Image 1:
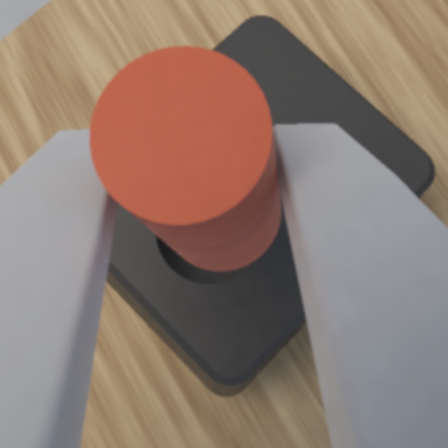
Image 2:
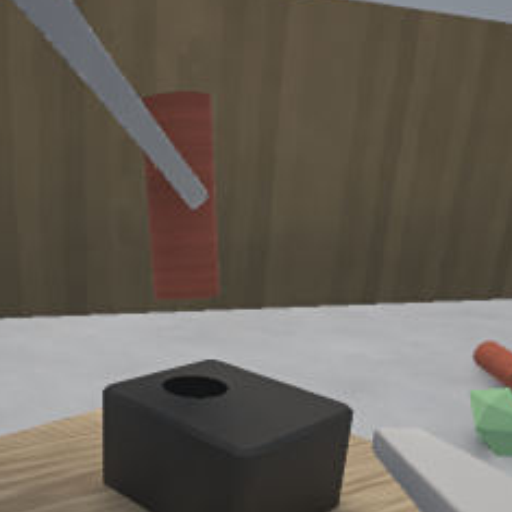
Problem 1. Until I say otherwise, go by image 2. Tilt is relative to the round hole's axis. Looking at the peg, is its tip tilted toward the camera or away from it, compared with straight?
toward
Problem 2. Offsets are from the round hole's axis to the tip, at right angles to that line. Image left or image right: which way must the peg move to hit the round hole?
Image right
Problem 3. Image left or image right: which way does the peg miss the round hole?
Image left
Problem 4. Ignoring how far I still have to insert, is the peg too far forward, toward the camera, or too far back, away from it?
It's too far forward.
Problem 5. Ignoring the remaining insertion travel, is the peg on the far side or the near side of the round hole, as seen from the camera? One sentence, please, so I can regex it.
It is on the near side.
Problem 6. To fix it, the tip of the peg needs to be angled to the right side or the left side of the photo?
It needs to be angled to the left side.
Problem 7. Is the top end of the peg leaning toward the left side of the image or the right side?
Left side
